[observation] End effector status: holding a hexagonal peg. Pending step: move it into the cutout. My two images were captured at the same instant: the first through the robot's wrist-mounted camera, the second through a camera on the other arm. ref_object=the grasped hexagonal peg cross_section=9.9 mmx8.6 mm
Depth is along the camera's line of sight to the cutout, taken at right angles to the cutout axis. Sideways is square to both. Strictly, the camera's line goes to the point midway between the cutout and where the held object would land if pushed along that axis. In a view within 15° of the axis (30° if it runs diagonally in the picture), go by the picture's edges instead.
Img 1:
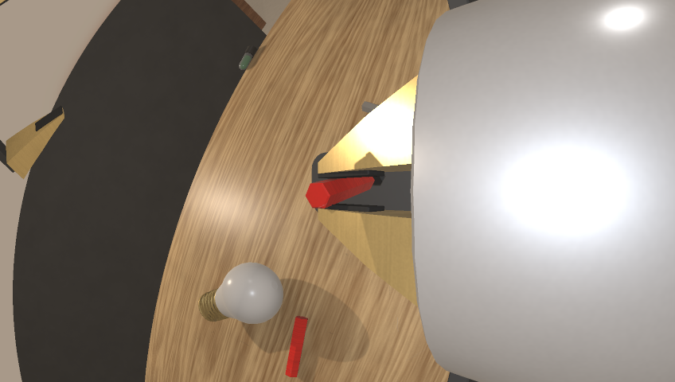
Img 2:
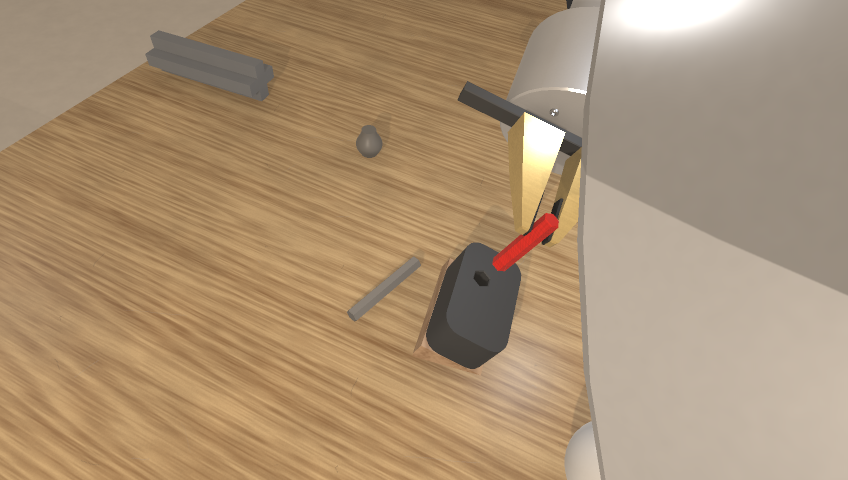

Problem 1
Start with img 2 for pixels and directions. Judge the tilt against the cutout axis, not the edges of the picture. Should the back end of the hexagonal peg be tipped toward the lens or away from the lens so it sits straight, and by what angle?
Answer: Toward the lens, 4.7°
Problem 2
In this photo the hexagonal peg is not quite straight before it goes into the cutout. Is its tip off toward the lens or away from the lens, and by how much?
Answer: Toward the lens, 4.7°
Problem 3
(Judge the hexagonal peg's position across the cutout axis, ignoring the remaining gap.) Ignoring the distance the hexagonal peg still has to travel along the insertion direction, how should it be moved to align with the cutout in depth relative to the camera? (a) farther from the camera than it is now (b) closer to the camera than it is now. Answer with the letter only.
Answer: b
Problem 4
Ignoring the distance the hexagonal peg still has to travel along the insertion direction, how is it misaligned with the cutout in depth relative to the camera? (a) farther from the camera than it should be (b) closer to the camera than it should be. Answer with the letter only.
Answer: a
